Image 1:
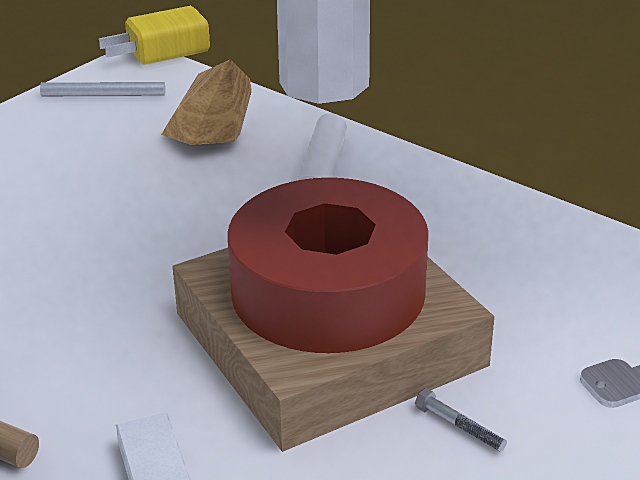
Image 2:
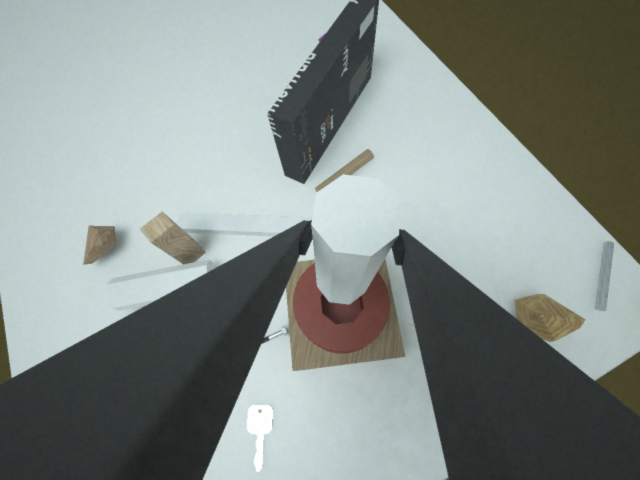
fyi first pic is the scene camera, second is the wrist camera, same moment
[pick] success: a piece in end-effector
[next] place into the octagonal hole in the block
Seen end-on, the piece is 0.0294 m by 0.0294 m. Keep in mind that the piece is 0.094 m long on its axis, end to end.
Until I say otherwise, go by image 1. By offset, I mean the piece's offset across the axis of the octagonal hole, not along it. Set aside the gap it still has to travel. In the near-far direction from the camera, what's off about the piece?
It's too near the camera.

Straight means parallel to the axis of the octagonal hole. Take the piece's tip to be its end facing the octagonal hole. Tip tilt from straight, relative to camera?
3° toward the camera.

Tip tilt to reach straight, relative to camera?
3° away from the camera.

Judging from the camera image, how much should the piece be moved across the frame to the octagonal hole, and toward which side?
2 mm toward the right
